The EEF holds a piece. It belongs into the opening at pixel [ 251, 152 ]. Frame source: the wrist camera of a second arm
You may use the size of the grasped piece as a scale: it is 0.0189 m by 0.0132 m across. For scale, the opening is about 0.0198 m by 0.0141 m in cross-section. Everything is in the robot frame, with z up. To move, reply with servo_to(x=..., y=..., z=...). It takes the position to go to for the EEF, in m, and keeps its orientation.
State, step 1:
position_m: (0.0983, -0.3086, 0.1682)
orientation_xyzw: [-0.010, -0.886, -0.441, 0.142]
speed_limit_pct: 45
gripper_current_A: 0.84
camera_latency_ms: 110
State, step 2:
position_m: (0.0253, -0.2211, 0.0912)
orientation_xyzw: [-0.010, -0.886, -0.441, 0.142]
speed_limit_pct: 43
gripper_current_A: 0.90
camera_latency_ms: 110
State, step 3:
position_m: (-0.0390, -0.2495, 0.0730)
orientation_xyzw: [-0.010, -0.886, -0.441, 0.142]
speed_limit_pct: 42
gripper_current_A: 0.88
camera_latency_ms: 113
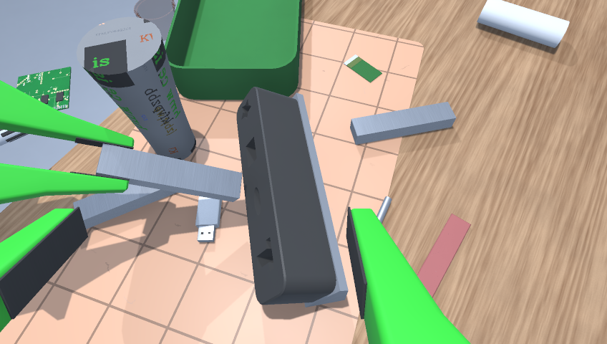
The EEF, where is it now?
(-0.0390, -0.2495, 0.0730)
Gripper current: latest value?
0.88 A
